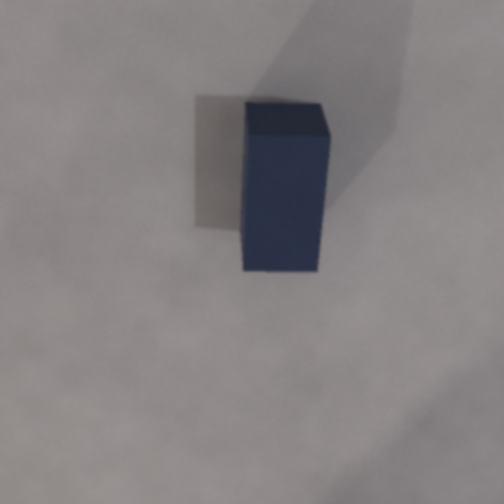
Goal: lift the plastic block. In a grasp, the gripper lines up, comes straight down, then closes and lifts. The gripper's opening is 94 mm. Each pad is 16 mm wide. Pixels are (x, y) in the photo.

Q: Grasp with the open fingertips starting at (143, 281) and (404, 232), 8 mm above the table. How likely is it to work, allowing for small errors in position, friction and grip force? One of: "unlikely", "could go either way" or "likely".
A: could go either way
